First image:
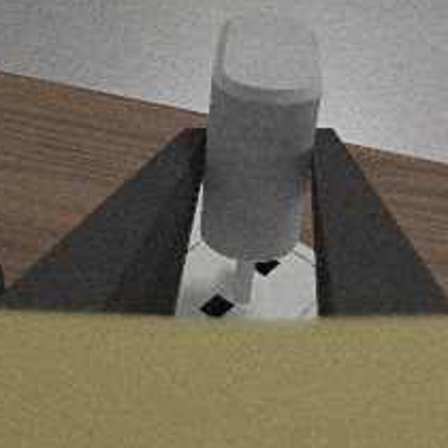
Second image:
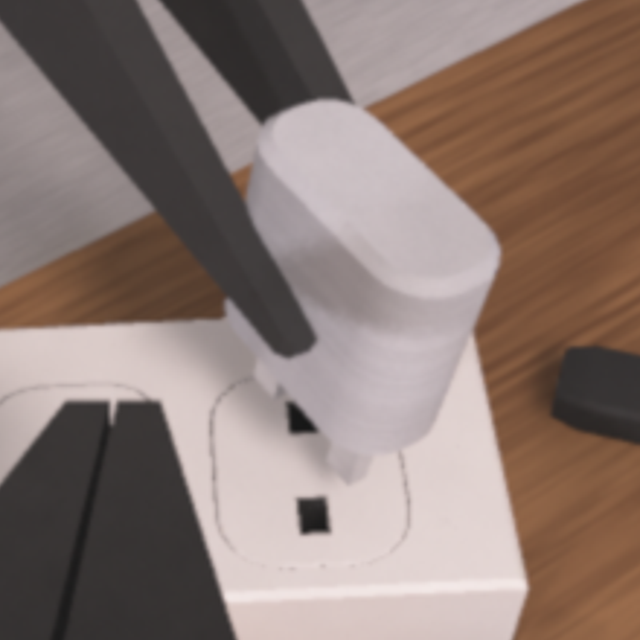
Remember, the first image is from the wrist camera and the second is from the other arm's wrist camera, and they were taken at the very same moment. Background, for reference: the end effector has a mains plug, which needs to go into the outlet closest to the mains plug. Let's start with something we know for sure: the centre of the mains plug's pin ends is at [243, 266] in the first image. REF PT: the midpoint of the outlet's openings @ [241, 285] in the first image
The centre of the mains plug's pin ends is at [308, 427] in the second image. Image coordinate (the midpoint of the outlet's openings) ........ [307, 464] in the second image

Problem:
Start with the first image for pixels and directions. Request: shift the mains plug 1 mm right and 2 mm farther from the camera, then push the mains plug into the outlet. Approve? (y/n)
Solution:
No. Tilt the mains plug's upper end 7.4° right and 2.6° closer to the camera, pivoting on its leading end. Roll it 31.5° clockwise, as seen from its upper end. Then make that move, and guide it straight in.
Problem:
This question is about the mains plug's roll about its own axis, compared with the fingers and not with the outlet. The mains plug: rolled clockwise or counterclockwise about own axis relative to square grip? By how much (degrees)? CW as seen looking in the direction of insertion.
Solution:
Counterclockwise, 0.7°
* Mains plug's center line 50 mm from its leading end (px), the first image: [264, 83]
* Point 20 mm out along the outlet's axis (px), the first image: [258, 226]
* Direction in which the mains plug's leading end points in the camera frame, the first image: [-0.12, 0.86, 0.49]
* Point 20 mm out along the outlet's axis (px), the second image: [312, 397]
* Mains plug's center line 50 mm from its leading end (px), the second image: [366, 226]
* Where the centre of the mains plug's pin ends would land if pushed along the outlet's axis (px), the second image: [306, 454]
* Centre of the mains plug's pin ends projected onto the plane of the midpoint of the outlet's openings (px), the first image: [236, 289]
